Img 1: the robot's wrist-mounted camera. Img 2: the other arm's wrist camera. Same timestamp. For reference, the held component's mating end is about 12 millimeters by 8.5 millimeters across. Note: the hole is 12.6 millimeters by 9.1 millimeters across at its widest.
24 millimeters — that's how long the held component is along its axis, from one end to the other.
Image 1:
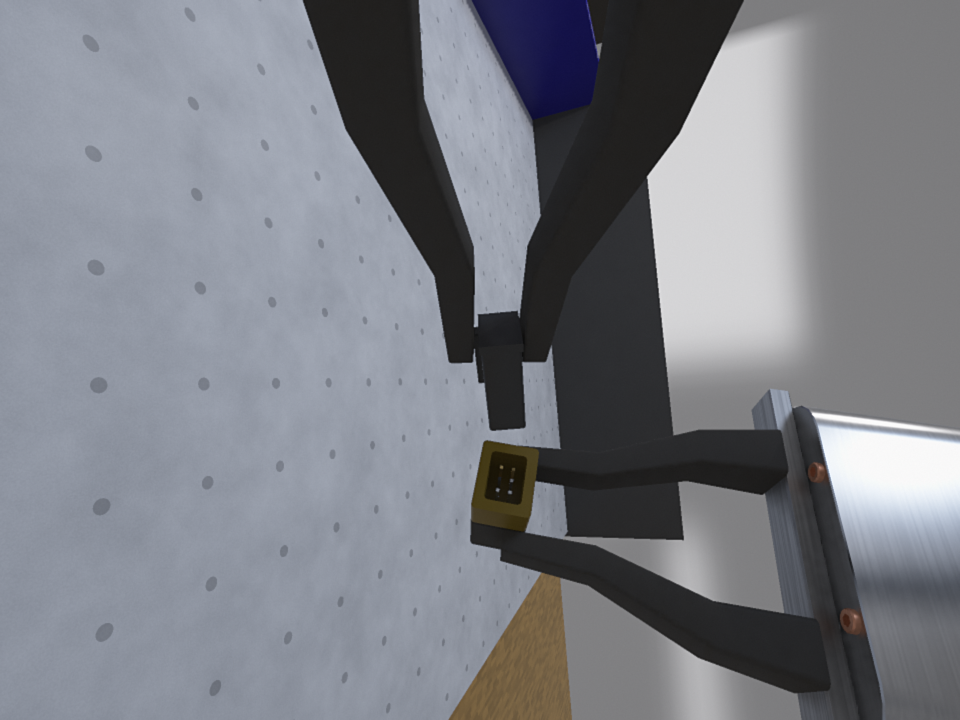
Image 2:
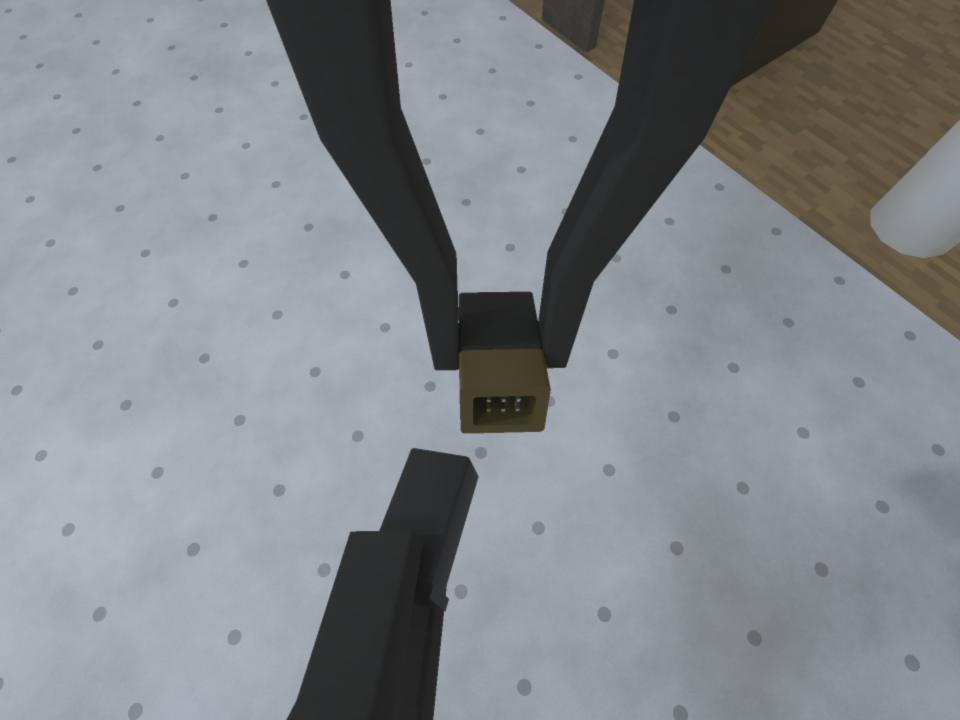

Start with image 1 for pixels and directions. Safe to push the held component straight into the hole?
Not yet. Swing the held component's rear end 9.8 degrees right and 18.0 degrees to the near side, pivoting on its tip. Roll it 12.1 degrees clockwise, as seen from its rear end. Move the held component 2.3 mm right and 11.8 mm to the near side. Then push it straight in.
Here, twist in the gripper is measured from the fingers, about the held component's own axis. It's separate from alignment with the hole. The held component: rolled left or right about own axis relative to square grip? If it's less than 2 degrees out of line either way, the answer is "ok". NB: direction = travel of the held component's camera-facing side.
ok
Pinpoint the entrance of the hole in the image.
(506, 477)
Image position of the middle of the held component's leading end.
(506, 413)
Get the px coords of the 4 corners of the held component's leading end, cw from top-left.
(487, 398), (521, 396), (526, 429), (489, 432)
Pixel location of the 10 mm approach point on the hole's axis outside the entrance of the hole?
(509, 459)
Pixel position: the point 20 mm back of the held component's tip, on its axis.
(500, 344)
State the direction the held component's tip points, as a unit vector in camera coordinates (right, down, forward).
[0.09, 0.82, 0.57]
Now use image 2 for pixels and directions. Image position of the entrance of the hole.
(503, 411)
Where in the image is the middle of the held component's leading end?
(445, 461)
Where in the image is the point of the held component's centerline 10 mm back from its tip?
(428, 512)
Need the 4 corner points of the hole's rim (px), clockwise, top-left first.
(472, 397), (536, 395), (533, 424), (472, 425)
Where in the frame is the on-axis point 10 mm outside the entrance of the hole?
(507, 452)
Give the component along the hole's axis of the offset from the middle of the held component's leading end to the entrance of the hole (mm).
10.1 mm
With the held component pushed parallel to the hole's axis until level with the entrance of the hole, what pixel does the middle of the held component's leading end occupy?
(446, 420)
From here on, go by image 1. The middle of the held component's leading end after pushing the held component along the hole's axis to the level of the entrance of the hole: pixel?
(503, 432)
